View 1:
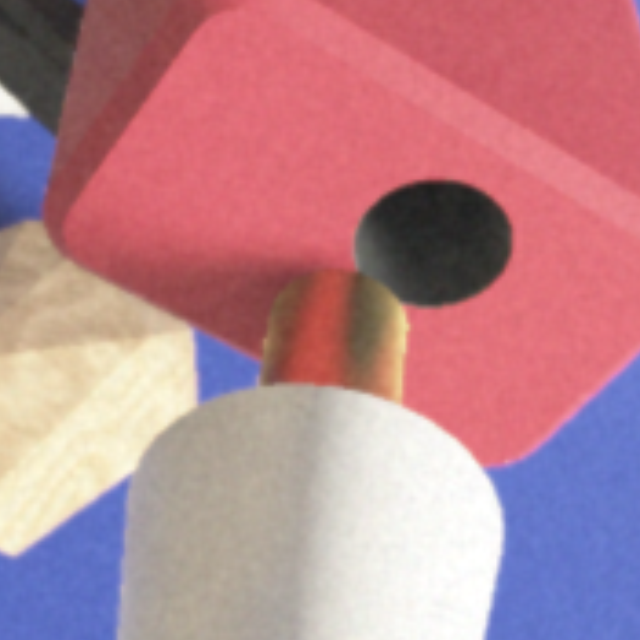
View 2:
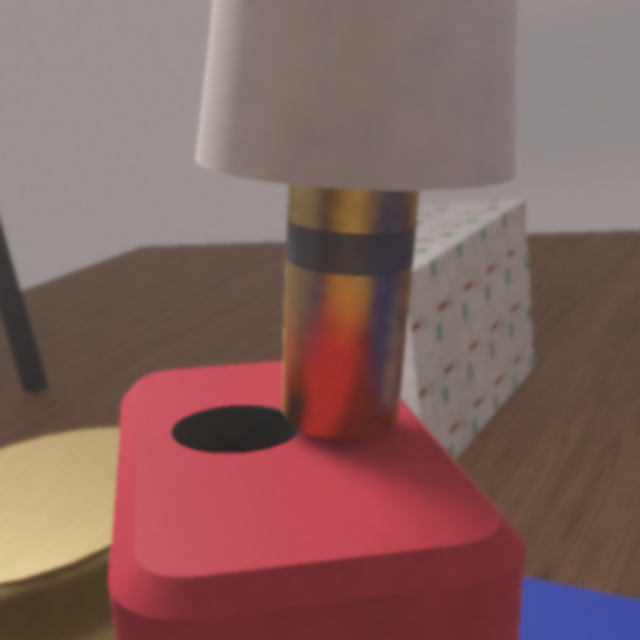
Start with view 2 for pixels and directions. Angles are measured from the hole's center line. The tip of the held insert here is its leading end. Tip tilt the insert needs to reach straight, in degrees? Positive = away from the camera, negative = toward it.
-4°
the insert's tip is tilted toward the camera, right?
no
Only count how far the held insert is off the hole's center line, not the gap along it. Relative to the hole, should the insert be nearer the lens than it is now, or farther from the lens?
Farther
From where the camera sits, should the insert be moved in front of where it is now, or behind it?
behind
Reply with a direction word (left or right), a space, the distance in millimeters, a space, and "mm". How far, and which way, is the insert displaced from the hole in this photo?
right 7.8 mm
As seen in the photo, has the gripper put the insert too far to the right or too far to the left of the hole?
It has put it too far to the right.
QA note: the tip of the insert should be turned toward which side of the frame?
Right
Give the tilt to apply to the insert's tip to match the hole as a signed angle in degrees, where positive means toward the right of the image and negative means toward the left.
+4°
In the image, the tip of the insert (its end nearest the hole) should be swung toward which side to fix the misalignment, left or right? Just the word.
right
